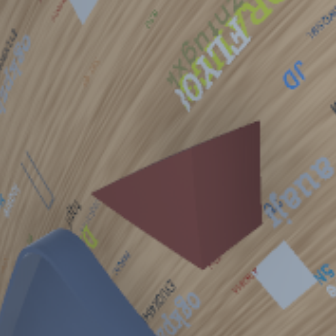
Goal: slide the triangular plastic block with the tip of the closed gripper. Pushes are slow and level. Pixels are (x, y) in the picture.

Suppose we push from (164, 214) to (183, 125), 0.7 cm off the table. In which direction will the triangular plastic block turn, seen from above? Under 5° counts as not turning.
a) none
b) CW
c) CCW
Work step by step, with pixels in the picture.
In the picture, it goes mostly up.
The center of mass is at (192, 185). Projected to the push's height, it's at (213, 173).
The push's line passes left of the center of mass.
Pushing up, left of the center of mass, turns it clockwise.
Answer: b
